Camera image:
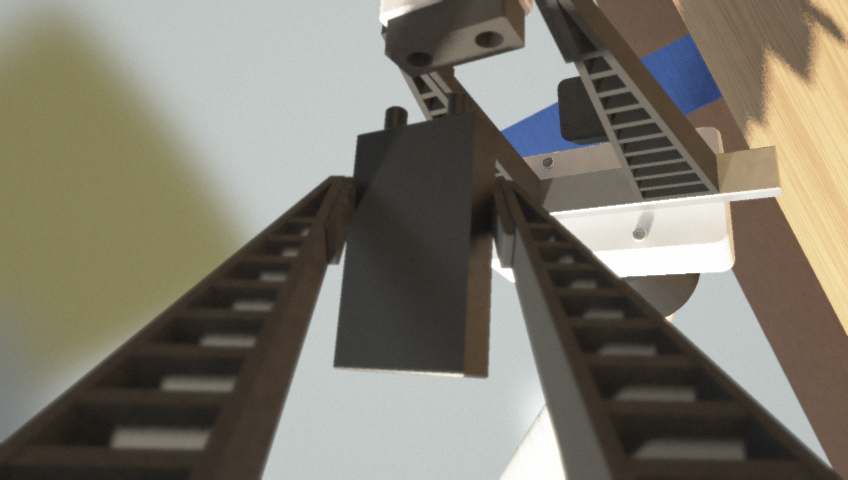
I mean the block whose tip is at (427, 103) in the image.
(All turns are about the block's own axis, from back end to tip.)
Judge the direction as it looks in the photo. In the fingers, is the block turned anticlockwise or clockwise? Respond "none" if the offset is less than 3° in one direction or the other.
anticlockwise
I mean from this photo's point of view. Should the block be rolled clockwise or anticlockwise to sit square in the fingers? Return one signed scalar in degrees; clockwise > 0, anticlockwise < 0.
31
